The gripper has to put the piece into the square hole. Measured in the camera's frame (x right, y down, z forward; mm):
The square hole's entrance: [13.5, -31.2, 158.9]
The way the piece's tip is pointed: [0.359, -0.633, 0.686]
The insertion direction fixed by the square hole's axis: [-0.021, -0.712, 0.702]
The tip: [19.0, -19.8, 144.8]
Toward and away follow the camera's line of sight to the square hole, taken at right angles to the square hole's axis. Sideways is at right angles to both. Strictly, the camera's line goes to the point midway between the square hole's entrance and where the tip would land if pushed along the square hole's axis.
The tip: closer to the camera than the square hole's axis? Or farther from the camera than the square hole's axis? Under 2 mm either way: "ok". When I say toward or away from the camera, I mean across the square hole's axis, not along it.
ok

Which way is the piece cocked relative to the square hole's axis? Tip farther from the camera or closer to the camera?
farther

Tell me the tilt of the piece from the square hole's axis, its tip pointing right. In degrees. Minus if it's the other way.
21

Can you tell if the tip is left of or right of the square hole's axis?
right
